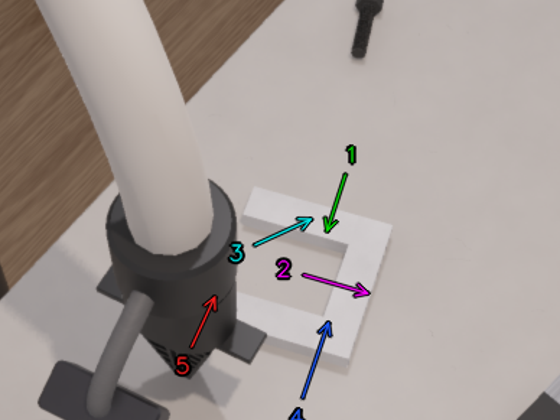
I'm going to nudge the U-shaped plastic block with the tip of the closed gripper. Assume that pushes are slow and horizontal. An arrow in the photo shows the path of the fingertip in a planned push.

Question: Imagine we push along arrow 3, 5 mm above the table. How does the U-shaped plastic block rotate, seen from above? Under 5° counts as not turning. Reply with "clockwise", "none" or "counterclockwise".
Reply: clockwise

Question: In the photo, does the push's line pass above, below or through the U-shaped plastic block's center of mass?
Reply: Above it

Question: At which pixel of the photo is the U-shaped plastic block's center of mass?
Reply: [311, 278]

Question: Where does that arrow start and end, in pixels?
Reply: From [254, 245] to [310, 219]
